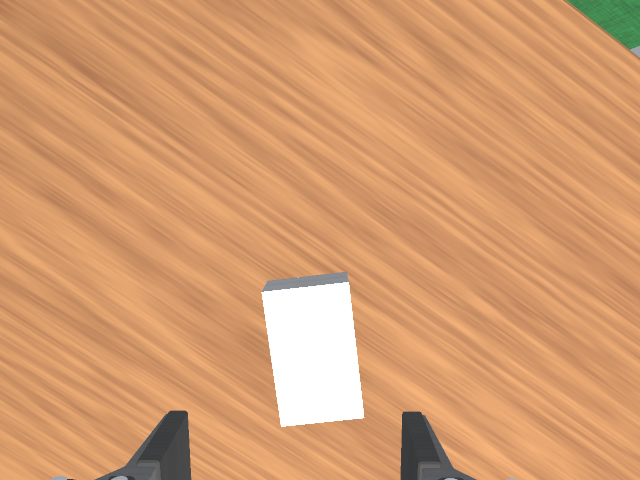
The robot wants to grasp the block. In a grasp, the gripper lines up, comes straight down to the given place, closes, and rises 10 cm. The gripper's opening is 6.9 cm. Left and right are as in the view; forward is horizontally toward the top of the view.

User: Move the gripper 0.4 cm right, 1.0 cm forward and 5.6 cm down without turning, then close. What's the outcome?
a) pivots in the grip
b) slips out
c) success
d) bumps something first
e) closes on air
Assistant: c

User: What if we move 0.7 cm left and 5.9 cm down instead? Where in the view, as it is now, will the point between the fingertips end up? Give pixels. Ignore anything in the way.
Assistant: (289, 368)

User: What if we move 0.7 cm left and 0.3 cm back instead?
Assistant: (274, 454)
